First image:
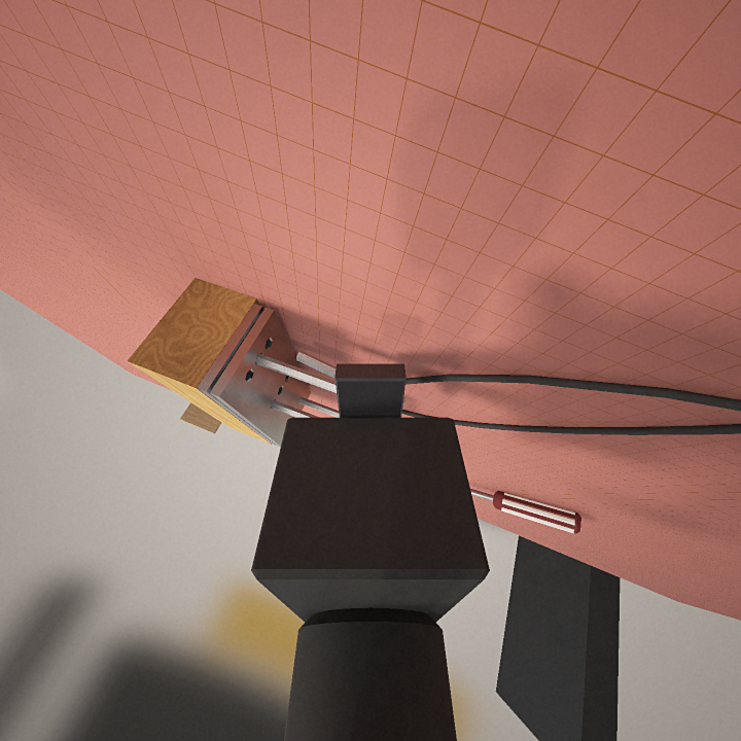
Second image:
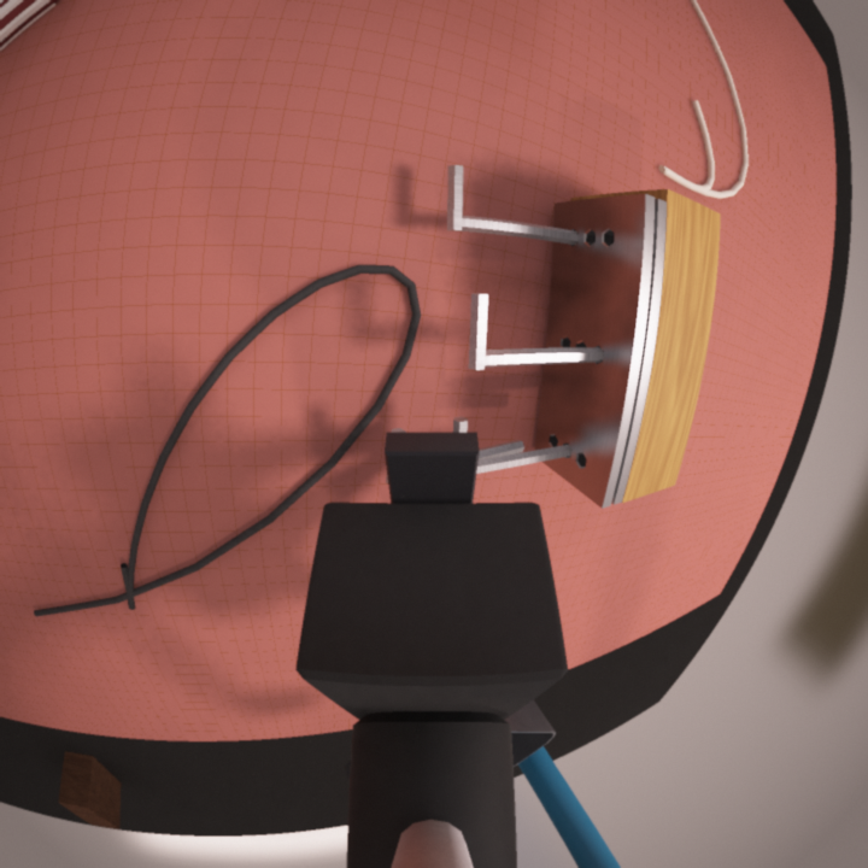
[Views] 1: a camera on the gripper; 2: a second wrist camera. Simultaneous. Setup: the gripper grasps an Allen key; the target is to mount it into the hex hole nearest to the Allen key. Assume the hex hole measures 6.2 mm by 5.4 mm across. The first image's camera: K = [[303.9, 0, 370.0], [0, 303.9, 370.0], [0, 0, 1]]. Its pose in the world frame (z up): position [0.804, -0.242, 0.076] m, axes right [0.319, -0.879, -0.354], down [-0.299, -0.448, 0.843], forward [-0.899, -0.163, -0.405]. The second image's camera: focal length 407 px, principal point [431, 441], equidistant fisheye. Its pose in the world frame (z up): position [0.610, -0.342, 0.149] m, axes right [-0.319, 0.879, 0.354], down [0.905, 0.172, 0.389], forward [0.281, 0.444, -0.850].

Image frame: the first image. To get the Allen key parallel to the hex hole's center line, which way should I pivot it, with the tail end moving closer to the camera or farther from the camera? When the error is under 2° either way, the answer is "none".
farther
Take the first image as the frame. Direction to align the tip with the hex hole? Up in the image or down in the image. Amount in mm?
up, 0.4 mm
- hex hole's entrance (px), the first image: [268, 343]
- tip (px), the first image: [298, 355]
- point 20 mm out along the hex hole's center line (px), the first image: [302, 355]
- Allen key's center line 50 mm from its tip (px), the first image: [382, 395]
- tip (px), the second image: [520, 445]
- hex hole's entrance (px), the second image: [553, 441]
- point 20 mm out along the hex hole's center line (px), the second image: [516, 447]
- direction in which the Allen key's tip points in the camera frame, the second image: [0.89, -0.18, 0.41]
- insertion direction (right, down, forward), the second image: [0.94, -0.13, 0.33]
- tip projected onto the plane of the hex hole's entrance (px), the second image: [553, 440]
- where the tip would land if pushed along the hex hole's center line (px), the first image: [269, 344]
